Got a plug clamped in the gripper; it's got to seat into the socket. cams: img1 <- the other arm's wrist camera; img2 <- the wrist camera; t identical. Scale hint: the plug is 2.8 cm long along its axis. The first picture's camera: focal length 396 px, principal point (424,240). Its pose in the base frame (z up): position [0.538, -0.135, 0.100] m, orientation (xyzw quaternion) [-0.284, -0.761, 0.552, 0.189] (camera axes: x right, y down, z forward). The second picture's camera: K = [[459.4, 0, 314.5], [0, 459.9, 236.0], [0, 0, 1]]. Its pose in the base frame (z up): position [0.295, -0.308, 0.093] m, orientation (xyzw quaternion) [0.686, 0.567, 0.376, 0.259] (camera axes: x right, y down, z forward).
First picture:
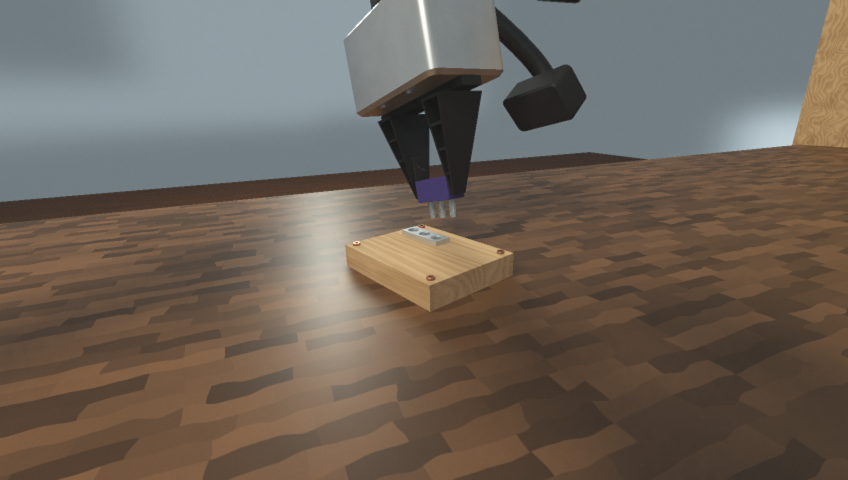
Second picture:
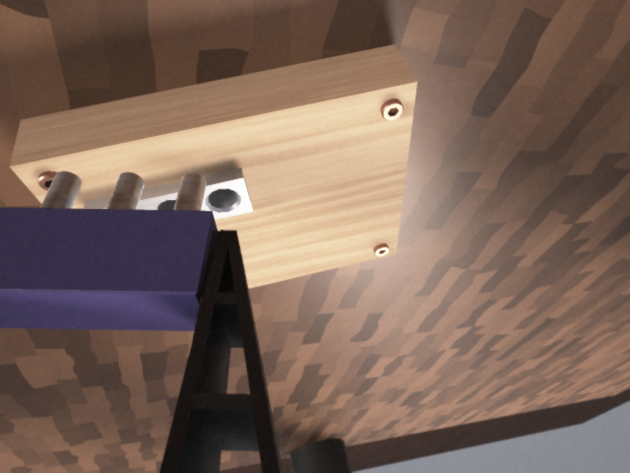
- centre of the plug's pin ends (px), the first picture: (443,217)
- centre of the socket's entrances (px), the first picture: (425,233)
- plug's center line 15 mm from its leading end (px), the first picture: (439,196)
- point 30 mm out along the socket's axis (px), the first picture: (423,189)
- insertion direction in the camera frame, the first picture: [0.03, 0.95, 0.32]
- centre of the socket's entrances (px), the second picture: (172,212)
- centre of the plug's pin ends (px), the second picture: (131,180)
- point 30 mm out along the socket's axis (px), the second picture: (179,326)
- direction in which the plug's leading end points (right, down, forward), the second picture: [0.01, -0.80, 0.60]
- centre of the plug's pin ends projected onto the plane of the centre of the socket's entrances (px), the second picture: (132,155)
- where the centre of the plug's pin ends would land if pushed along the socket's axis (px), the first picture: (443,227)
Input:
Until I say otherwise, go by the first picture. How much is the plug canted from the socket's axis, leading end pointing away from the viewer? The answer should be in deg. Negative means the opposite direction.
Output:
-11
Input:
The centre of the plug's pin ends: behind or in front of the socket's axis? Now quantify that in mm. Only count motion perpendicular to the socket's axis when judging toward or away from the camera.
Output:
behind, 13.9 mm
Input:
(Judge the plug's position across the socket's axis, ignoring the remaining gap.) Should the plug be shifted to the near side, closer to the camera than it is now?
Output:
Yes
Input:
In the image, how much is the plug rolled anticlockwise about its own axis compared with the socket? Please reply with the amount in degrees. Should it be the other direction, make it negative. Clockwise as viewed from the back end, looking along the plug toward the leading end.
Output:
-5
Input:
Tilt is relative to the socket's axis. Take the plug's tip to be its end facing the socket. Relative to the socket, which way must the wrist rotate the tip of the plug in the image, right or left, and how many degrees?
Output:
Left, 8 degrees
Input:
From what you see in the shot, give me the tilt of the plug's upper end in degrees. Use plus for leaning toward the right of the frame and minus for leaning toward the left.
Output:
-8°
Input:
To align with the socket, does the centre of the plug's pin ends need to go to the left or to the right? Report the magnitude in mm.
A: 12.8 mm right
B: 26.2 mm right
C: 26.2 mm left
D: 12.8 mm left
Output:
D
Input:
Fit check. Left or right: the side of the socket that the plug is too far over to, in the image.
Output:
Right
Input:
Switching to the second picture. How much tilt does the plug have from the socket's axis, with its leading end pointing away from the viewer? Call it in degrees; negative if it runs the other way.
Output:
-4
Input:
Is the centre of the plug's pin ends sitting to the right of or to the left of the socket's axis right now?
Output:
left
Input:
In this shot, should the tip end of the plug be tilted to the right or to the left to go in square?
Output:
It should be tilted to the left.
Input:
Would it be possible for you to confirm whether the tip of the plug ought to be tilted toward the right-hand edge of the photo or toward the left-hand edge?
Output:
It ought to be tilted toward the left-hand edge.
